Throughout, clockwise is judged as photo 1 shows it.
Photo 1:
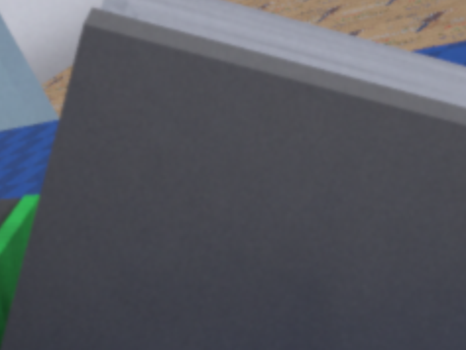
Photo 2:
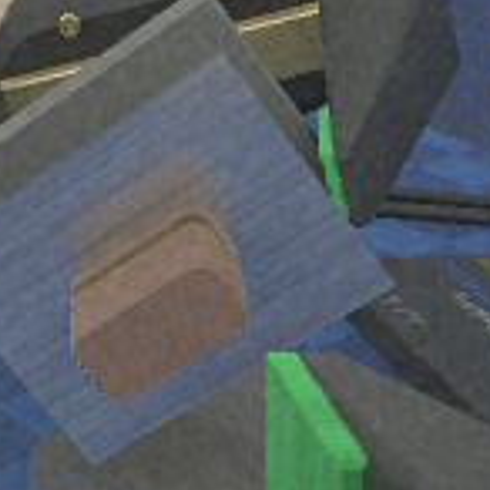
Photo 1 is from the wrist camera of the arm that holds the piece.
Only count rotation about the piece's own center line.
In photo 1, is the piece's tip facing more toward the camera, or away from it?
away
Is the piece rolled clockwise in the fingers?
yes
